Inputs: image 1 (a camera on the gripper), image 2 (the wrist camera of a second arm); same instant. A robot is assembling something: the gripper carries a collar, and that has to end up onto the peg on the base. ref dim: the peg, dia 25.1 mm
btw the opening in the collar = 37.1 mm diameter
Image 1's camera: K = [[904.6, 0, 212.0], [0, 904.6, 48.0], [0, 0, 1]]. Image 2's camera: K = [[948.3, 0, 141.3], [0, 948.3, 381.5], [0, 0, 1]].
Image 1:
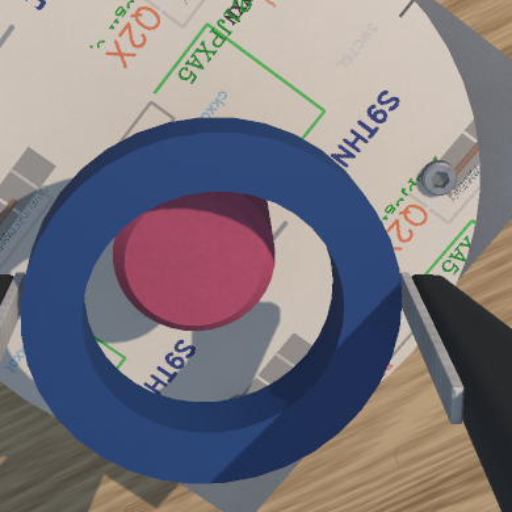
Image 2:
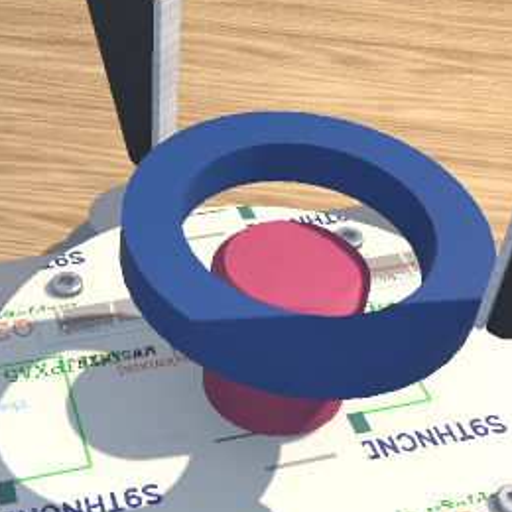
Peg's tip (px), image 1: [193, 262]
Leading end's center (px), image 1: [210, 290]
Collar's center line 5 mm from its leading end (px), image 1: [213, 306]
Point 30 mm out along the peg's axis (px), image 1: [188, 371]
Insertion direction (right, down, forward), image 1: [0.00, -0.20, 0.98]
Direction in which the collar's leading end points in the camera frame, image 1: [-0.09, -0.21, 0.97]
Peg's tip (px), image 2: [292, 261]
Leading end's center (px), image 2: [298, 260]
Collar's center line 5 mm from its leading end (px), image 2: [304, 235]
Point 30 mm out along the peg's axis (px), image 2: [319, 86]
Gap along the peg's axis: 0.3 cm
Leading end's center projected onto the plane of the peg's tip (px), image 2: [295, 277]
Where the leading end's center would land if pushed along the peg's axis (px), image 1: [210, 280]
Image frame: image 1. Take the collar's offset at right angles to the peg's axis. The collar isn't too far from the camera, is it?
Yes, it is.
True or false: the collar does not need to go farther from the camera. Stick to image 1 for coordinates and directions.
True
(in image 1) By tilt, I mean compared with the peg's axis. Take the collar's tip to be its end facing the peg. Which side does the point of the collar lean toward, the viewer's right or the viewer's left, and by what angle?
The viewer's left, 5.1°
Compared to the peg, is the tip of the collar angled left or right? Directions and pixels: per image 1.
Left.
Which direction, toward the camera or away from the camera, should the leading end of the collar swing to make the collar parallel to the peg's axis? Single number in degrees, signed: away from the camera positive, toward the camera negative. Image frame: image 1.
0.3
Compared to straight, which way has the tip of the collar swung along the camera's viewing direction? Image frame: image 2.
Away from the camera
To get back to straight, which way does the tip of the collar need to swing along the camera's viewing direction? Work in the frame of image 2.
Toward the camera
